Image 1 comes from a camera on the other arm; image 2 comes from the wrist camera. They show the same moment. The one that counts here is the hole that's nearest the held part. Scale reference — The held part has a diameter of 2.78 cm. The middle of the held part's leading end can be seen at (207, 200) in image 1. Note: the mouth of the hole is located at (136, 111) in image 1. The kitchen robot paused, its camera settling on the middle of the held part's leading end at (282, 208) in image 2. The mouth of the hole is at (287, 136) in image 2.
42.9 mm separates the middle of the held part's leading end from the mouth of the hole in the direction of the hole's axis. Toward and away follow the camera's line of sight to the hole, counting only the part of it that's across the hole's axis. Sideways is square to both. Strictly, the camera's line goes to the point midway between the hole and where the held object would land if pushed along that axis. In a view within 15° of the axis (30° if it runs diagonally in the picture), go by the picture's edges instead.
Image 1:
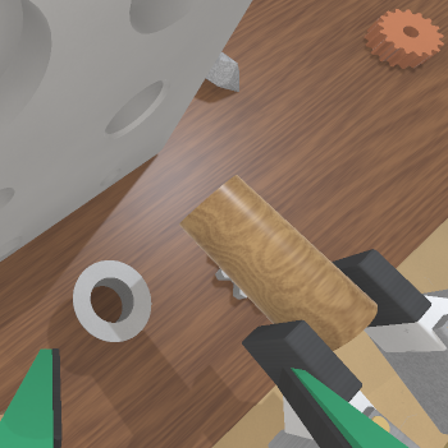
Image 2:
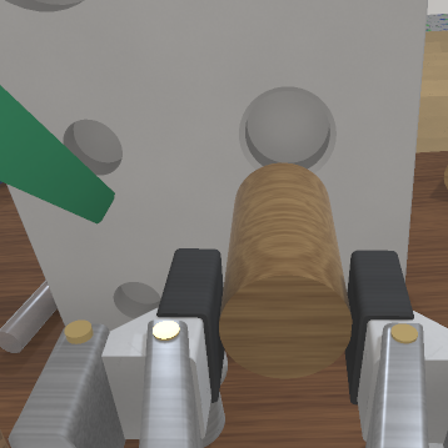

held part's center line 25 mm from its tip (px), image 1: (260, 253)
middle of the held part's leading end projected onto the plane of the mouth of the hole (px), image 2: (284, 149)
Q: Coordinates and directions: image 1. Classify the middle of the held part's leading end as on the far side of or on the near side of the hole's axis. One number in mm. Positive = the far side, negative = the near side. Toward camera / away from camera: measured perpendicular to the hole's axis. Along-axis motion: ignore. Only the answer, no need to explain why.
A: 3.5
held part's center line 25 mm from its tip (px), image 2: (283, 253)
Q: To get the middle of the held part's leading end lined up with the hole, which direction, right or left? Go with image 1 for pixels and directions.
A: right
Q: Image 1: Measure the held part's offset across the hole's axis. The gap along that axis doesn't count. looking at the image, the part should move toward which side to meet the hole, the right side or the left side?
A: the right side
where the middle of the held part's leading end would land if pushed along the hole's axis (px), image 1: (132, 119)
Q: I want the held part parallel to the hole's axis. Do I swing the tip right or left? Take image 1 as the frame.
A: right
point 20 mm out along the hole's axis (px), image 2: (286, 160)
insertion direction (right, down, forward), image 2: [0.03, -0.61, 0.79]
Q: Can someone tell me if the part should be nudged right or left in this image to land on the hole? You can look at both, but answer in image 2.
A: It should be nudged right.
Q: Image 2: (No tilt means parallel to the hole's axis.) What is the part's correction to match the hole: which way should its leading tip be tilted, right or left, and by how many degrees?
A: Right, 2.0 degrees
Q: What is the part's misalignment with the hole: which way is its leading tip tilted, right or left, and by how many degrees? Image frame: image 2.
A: Left, 2.0 degrees
